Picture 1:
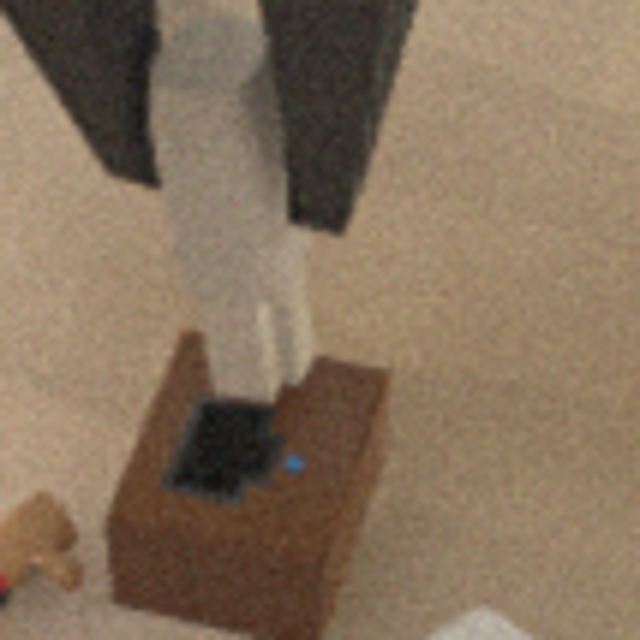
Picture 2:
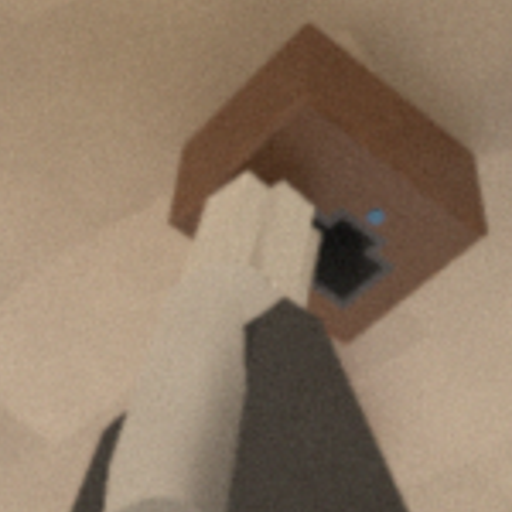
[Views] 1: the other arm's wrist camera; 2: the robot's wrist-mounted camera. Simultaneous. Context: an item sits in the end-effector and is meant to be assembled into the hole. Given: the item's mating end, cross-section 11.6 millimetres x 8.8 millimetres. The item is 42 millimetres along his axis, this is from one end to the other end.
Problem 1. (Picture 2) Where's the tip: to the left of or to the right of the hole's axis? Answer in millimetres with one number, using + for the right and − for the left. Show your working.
Tip at [264, 215], hole at [325, 257]
Gap along the axis ≈ 2.9 mm
Pushed straight in, it lands at [266, 199]
Its miss has a component of 62.4 px to the left
Scale that way ≈ 8.51 px/mm
Offset = 62.4 / 8.51 = 7.3 mm
Final answer: -7.3

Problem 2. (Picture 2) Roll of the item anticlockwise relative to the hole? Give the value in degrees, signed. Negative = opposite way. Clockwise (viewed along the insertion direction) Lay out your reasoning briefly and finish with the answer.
Across its tip, its midline runs from [228, 183] to [300, 245]
Matched to the hole, that would run from [225, 185] to [302, 243]
So it's rolled about 4° clockwise
Final answer: -4

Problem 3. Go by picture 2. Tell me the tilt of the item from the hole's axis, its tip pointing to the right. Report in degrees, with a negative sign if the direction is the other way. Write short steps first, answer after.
Tip at [264, 215]
30 mm back along its center line: [208, 426]
If it were straight, that would be at [248, 413]
The difference has a component of 40.4 px to the left
At about 10.81 px/mm, that's 40.4 / 10.81 = 3.7 mm
Its back end leans asin(3.7 / 30) = 7° that way, so its tip points to the right
Final answer: 7

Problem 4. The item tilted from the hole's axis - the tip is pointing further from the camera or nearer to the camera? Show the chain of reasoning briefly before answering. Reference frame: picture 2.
If it were straight, the item would be seen about 38° from end-on
It's seen about 43° from end-on
Its back end leans 43 - 38 = 5° further from the camera, so its tip points nearer to the camera
Final answer: nearer

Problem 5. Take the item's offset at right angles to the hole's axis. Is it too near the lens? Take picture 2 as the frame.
Yes

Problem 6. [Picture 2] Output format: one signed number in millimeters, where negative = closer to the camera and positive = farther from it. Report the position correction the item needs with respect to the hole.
8.2
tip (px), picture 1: [261, 363]
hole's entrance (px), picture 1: [218, 448]
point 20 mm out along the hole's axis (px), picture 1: [217, 327]
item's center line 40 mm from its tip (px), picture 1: [215, 72]
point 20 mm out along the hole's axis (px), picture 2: [324, 379]
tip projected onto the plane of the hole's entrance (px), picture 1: [261, 380]

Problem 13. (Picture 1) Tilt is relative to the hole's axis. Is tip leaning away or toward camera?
toward

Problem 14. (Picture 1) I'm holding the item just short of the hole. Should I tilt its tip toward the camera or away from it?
Away from the camera.
